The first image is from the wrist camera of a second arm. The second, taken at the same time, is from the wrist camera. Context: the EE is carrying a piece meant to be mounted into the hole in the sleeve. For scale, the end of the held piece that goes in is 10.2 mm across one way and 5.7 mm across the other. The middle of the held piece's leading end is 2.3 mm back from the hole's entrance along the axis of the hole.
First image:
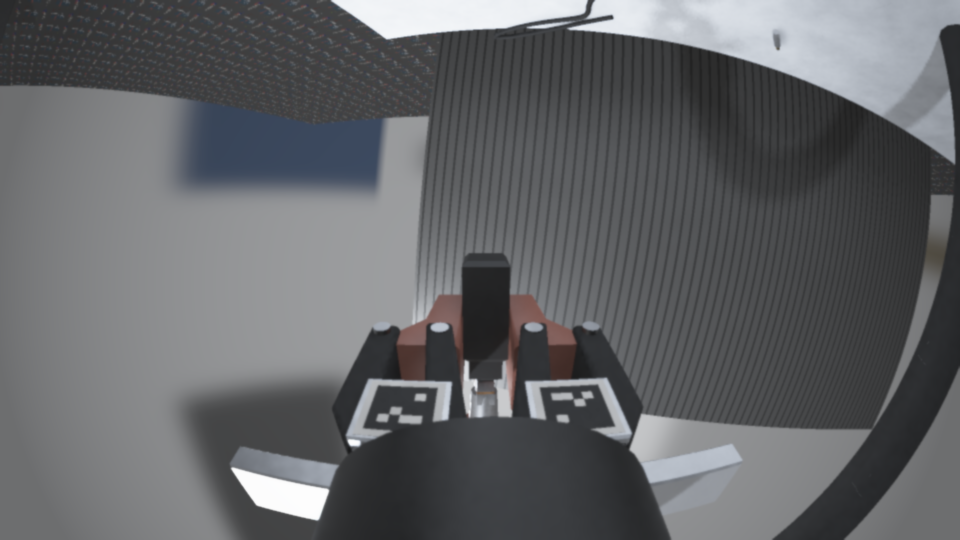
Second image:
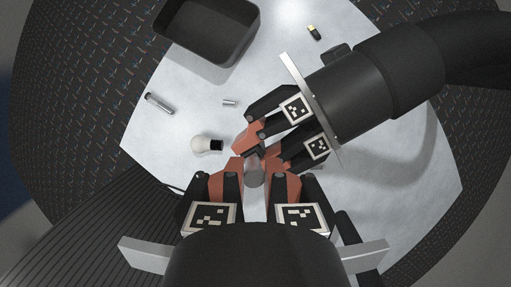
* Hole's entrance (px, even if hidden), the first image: [485, 369]
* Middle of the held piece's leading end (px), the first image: [484, 375]
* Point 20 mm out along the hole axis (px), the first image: [484, 418]
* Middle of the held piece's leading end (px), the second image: [251, 158]
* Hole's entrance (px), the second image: [252, 157]
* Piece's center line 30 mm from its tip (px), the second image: [254, 177]
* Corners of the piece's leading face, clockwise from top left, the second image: [244, 158], [255, 152], [259, 158], [248, 164]
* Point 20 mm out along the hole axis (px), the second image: [251, 170]
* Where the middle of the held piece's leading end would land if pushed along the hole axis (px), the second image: [251, 157]
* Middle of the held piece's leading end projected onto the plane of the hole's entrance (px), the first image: [484, 369]

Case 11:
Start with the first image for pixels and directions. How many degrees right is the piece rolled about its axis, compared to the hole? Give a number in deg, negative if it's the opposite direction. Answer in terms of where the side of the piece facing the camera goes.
5

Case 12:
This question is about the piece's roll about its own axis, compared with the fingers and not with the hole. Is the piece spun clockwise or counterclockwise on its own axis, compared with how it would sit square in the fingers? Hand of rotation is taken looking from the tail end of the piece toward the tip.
Counterclockwise

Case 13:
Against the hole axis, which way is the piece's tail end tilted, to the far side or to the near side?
Near side

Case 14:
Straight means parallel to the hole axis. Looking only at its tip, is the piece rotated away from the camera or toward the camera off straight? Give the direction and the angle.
Away from the camera, 4°
